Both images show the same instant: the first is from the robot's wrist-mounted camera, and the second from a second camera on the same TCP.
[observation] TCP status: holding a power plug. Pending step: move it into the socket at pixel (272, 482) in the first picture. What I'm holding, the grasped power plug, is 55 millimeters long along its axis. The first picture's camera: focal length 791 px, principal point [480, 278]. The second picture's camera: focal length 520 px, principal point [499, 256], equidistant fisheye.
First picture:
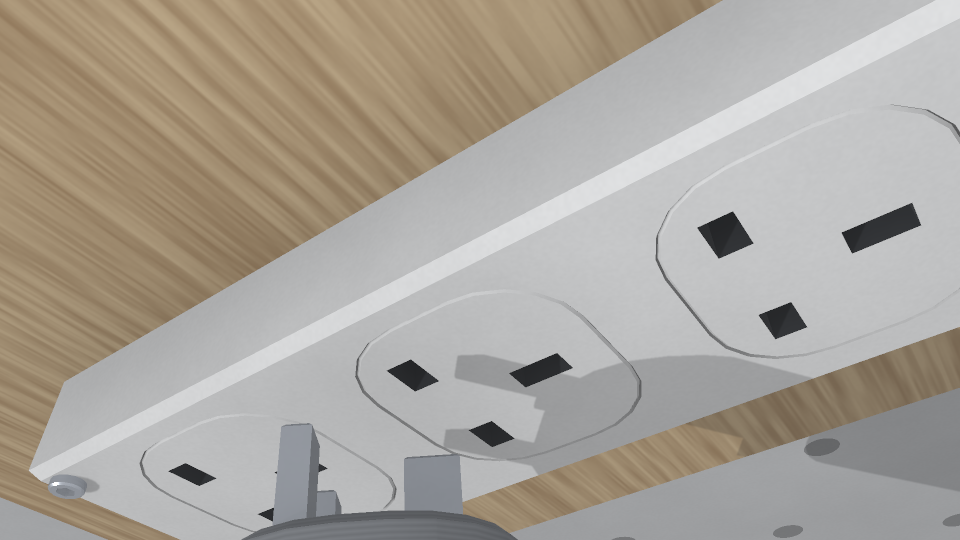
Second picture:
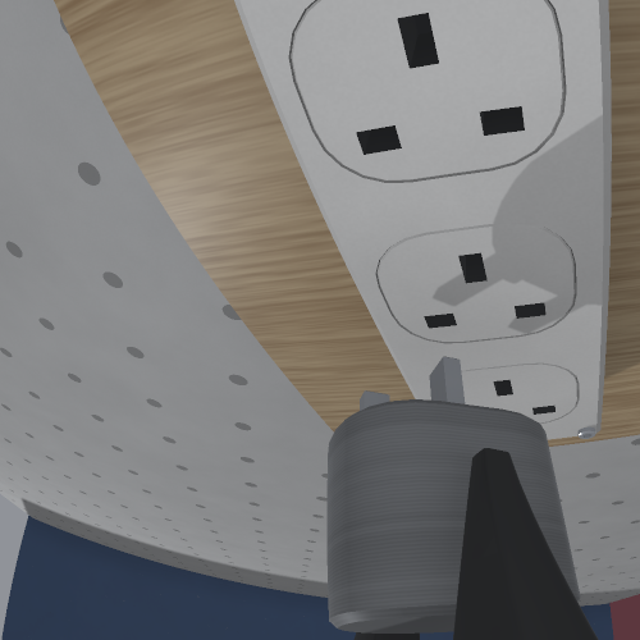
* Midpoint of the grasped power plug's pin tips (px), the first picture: [380, 463]
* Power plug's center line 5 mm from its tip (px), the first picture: [380, 496]
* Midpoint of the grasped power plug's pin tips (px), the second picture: [431, 382]
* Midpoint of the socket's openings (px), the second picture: [506, 400]
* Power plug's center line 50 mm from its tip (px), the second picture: [453, 599]
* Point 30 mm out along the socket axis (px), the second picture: [512, 491]
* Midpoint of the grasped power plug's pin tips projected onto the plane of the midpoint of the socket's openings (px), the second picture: [434, 330]
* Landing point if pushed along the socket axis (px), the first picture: [386, 376]

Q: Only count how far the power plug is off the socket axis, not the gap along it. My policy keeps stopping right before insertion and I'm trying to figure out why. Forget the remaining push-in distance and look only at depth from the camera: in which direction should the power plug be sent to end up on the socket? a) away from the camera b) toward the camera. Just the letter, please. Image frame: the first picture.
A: a

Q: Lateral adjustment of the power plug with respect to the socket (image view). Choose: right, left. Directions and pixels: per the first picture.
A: Left

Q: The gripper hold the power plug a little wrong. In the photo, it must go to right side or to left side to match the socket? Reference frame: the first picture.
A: Left side

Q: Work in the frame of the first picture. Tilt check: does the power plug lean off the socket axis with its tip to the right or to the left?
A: Left

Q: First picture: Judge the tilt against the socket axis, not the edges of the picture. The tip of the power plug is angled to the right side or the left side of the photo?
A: It is angled to the left side.

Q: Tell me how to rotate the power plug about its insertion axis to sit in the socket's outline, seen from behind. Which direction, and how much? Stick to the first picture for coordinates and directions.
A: Counterclockwise, 35 degrees

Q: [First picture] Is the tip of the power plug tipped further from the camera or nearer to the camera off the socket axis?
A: Nearer

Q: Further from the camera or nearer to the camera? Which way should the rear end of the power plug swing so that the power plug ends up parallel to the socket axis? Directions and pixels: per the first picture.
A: Nearer

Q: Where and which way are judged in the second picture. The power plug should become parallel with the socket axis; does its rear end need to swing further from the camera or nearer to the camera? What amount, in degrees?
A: Further, 1°

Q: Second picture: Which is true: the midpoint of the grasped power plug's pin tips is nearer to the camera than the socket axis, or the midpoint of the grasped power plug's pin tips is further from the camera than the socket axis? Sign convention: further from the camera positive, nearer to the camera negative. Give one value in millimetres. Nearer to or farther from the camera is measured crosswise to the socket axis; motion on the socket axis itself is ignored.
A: -36.8

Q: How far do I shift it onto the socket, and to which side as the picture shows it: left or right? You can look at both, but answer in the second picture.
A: 19.7 mm to the right
